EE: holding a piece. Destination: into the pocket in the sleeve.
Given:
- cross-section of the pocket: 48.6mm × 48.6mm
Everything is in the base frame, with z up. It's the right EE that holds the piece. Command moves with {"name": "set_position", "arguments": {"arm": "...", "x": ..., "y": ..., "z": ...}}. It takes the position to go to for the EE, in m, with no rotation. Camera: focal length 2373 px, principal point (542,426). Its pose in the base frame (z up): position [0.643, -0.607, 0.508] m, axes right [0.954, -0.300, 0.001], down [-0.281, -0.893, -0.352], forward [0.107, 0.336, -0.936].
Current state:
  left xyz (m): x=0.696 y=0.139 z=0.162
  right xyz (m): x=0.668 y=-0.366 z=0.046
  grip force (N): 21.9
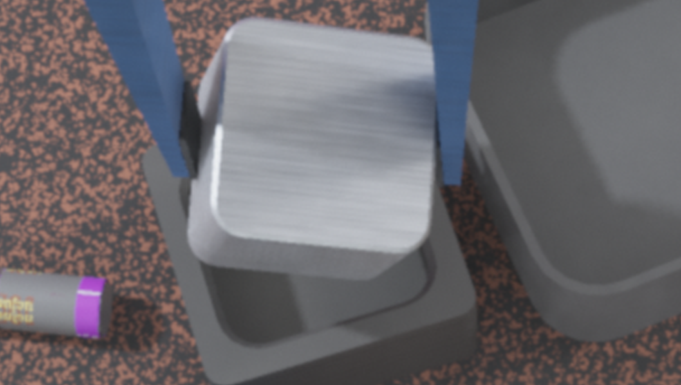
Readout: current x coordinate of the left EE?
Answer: 0.696

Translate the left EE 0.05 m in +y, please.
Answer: {"name": "set_position", "arguments": {"arm": "left", "x": 0.696, "y": 0.189, "z": 0.162}}

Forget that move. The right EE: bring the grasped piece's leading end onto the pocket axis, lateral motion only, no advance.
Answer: {"name": "set_position", "arguments": {"arm": "right", "x": 0.668, "y": -0.368, "z": 0.046}}
